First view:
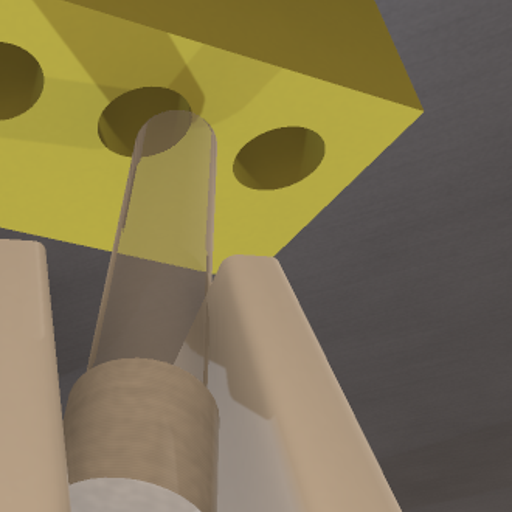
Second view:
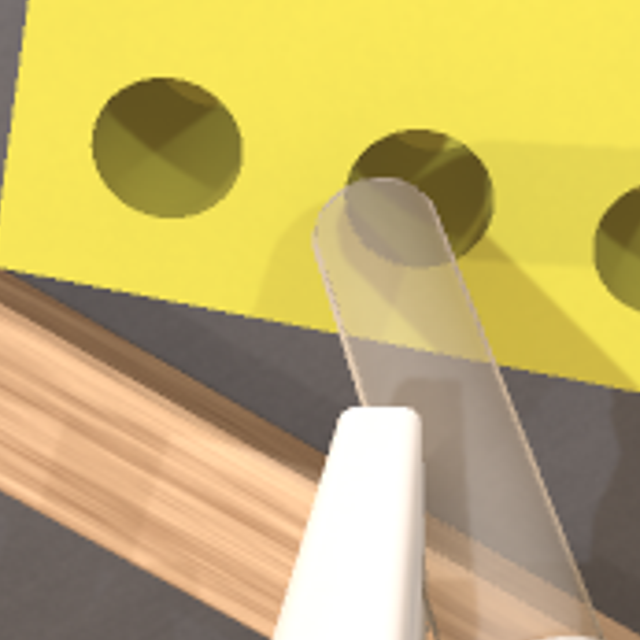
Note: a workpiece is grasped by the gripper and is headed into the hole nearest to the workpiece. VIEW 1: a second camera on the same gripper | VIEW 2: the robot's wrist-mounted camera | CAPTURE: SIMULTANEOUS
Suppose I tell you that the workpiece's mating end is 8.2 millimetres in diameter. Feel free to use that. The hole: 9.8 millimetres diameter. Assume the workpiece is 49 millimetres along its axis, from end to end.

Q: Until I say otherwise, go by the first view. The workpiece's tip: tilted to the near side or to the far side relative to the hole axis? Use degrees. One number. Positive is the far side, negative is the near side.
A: 21
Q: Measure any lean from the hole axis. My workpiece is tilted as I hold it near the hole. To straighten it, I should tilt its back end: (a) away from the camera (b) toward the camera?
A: a
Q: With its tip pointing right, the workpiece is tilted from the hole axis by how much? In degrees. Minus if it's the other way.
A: 8
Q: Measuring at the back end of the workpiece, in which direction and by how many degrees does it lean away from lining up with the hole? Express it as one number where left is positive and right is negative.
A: +8°
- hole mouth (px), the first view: (144, 123)
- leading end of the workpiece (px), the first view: (175, 143)
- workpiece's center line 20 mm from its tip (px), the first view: (162, 251)
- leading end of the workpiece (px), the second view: (372, 223)
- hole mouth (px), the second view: (419, 199)
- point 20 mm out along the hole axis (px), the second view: (400, 335)
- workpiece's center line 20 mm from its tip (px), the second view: (447, 436)
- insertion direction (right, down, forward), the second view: [0.00, -0.34, 0.94]
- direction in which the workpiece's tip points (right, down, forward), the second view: [-0.28, -0.56, 0.78]
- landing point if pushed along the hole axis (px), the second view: (376, 205)
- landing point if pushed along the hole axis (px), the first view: (171, 122)
